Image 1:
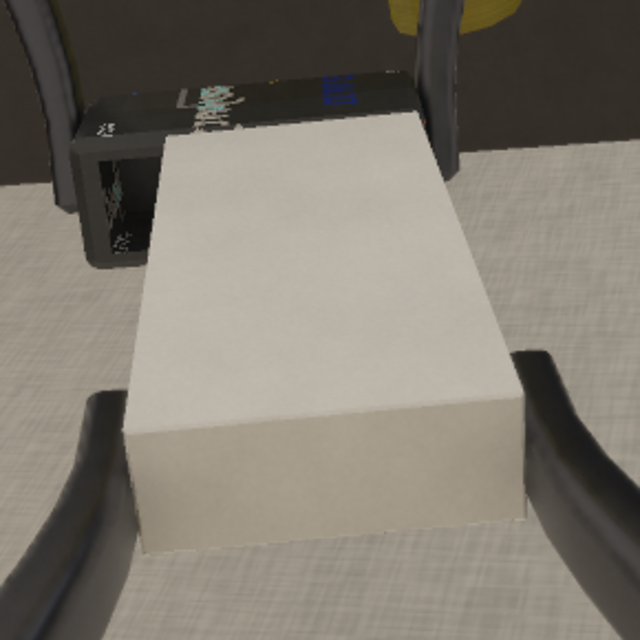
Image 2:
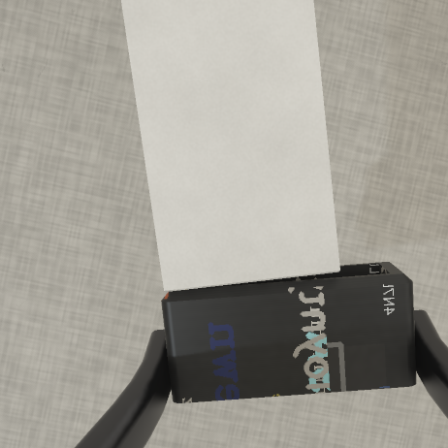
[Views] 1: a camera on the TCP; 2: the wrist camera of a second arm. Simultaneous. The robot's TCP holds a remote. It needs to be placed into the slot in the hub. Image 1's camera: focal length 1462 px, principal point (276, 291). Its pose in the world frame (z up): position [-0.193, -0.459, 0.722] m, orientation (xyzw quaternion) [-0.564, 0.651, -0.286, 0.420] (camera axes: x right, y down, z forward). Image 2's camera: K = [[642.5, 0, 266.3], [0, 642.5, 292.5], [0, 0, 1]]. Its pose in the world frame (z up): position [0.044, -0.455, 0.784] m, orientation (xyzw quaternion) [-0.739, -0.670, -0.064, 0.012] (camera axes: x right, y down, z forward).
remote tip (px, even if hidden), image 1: (295, 167)
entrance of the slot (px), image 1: (229, 197)
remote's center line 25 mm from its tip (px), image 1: (300, 216)
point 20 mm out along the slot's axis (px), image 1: (224, 235)
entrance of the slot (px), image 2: (299, 274)
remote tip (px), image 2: (253, 277)
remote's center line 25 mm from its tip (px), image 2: (241, 184)
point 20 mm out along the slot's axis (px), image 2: (294, 202)
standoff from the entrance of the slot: 1.1 mm
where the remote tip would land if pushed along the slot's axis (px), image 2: (253, 281)
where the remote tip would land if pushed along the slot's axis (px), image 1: (295, 165)

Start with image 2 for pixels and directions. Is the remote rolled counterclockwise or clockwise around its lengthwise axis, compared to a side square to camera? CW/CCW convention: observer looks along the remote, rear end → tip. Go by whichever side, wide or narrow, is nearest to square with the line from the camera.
clockwise

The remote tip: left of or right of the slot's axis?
left

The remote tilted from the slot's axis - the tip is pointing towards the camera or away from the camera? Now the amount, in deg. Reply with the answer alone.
1 deg towards

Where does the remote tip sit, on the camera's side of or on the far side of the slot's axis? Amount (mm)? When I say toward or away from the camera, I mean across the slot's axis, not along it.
5.0 mm to the camera's side

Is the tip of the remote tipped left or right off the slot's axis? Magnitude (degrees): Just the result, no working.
2 deg right
